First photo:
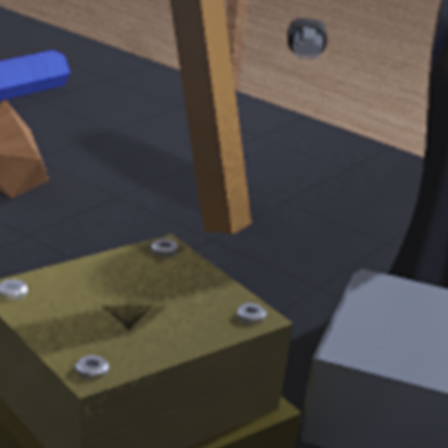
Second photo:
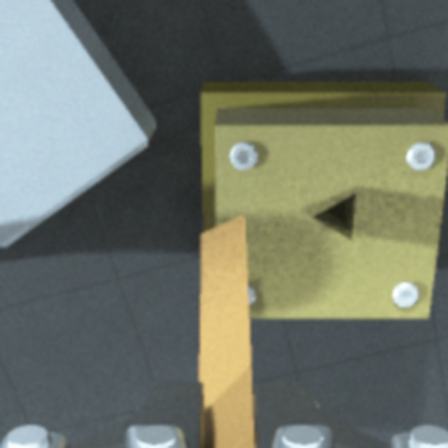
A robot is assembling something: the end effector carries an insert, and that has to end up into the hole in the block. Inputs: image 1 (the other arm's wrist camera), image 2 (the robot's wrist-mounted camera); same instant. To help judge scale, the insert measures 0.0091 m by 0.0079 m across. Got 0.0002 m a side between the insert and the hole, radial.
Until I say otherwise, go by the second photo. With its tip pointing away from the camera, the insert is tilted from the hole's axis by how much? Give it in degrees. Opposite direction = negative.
-20
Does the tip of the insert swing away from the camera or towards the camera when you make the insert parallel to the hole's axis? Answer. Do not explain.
Away
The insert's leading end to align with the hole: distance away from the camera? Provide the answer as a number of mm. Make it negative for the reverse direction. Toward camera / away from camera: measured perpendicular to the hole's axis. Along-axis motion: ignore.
5.5
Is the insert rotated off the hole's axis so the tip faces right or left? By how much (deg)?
4 degrees right
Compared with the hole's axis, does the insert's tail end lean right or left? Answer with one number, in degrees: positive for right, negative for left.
-4
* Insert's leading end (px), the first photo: (229, 229)
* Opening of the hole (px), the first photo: (127, 313)
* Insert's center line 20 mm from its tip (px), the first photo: (213, 115)
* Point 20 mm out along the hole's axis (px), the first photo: (130, 211)
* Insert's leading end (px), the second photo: (230, 233)
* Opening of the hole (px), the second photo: (339, 217)
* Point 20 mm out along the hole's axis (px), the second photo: (353, 248)
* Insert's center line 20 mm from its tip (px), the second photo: (231, 307)
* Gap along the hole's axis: 11.6 mm
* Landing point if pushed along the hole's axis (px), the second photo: (230, 216)
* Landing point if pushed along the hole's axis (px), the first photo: (223, 284)
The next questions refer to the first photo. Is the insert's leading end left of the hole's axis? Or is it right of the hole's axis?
Right
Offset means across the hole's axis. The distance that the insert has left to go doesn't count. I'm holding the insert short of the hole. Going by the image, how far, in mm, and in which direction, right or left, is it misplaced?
17.6 mm, right
